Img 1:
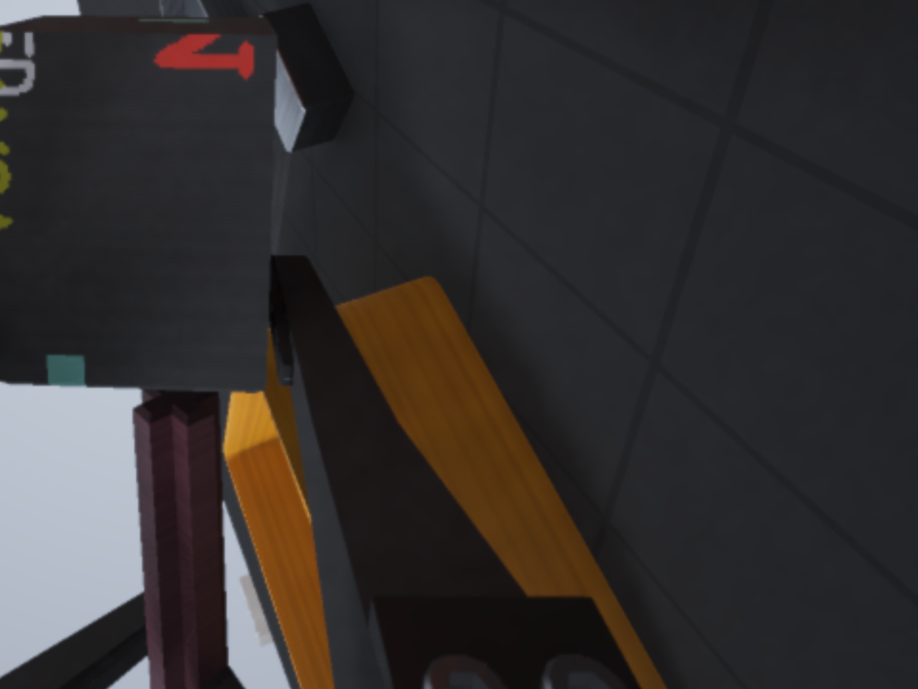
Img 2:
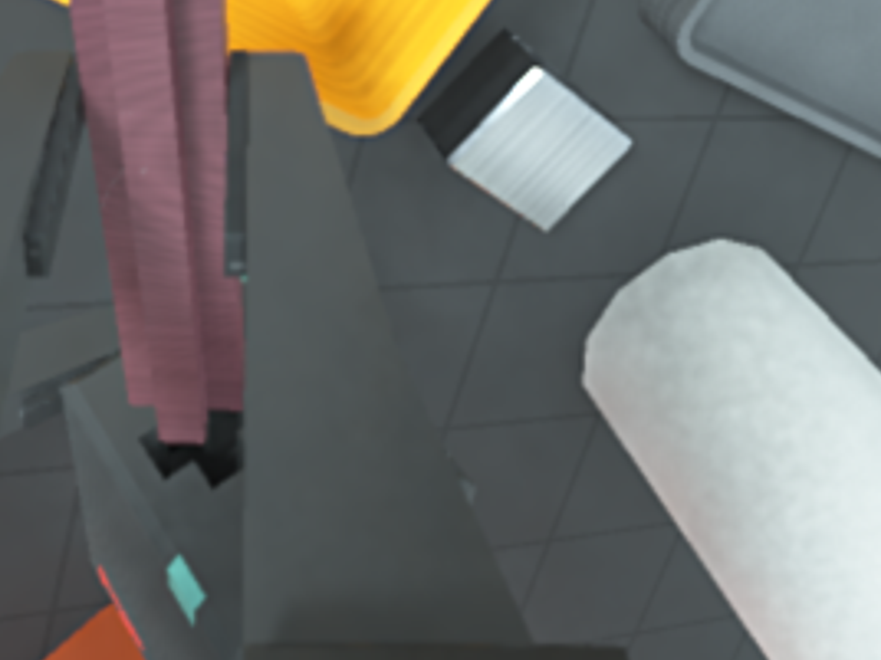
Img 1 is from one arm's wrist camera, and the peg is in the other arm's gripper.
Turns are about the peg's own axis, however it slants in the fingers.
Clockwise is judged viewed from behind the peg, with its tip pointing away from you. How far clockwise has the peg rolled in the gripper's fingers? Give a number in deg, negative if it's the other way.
4
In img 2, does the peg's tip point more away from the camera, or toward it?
Away
